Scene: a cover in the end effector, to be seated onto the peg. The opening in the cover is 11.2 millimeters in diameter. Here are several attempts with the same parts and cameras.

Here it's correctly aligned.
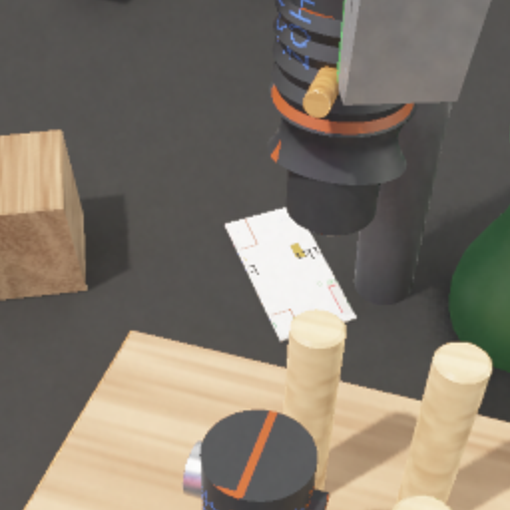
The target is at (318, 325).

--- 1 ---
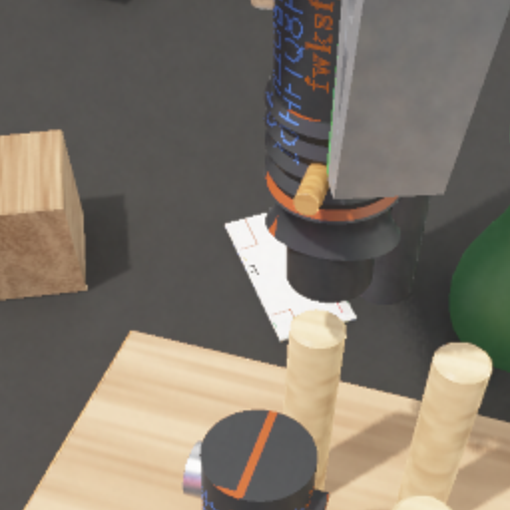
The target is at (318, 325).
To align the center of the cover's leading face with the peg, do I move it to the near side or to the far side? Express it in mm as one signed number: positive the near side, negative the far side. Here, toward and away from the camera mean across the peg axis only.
-4.8

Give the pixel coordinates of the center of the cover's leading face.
(328, 273)

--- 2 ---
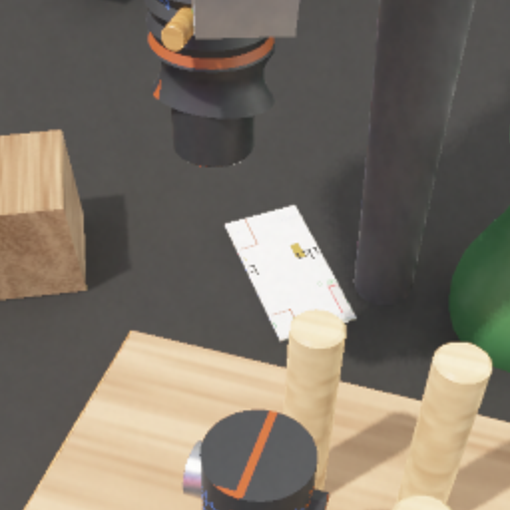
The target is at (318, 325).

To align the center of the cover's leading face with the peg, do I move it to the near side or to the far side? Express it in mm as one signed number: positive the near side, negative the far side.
22.7

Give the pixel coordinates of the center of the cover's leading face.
(213, 145)

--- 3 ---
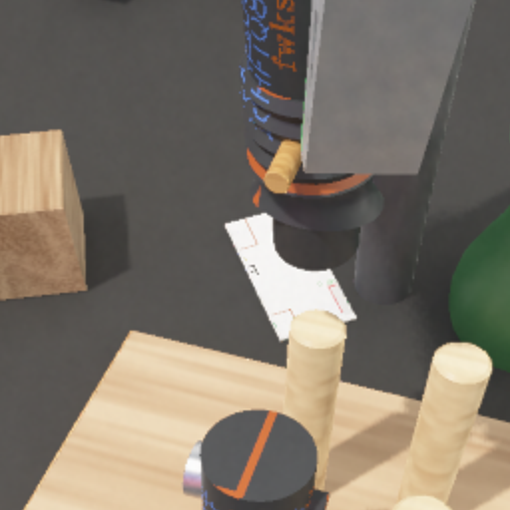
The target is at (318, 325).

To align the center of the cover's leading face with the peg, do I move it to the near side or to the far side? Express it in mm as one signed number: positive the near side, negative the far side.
0.4

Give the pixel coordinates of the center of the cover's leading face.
(316, 240)

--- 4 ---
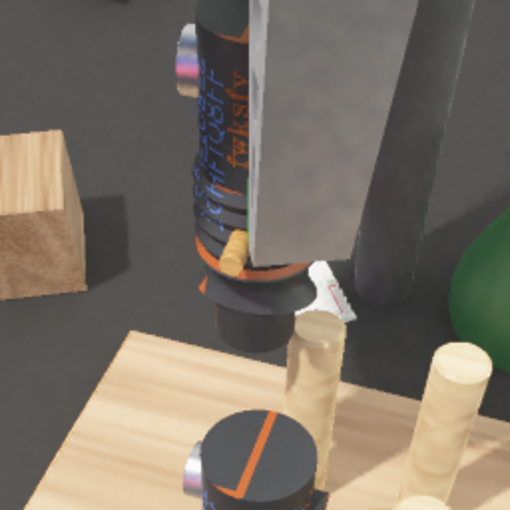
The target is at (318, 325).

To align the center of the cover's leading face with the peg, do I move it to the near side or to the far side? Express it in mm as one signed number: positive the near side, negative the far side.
-2.1

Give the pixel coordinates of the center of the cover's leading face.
(255, 326)

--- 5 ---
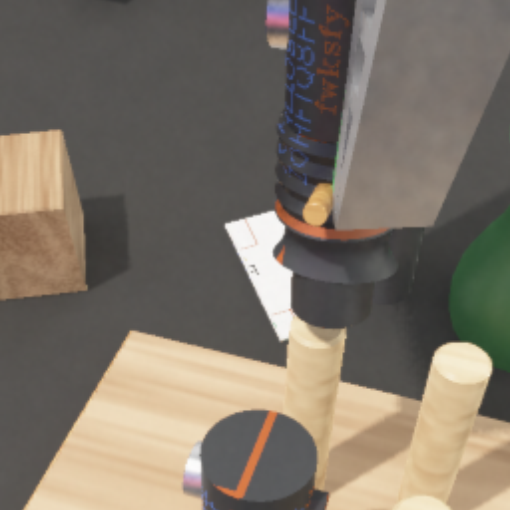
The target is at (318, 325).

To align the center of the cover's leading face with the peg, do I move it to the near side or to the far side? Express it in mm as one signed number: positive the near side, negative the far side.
-1.0

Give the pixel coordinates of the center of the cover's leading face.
(330, 305)

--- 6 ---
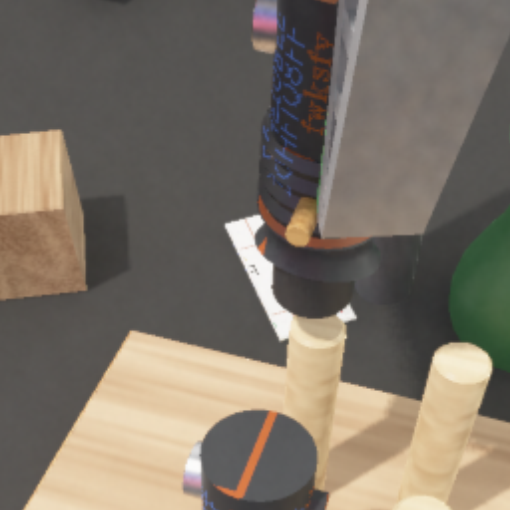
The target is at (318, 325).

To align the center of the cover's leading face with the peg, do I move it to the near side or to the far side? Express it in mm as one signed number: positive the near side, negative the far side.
-0.2

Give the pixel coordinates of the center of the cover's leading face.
(312, 289)

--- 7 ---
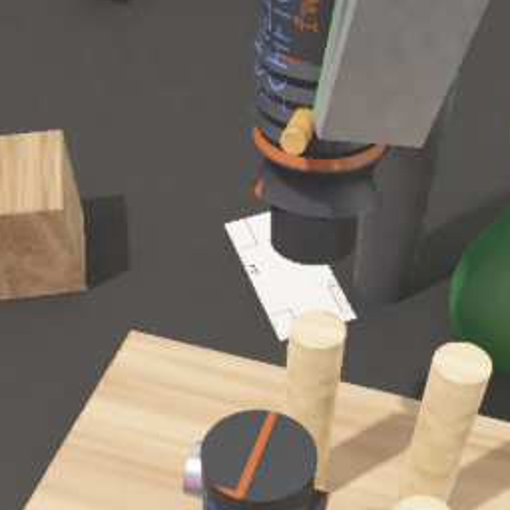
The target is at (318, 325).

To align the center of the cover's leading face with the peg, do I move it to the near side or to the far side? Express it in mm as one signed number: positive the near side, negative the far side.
1.6

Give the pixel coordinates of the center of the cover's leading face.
(312, 241)
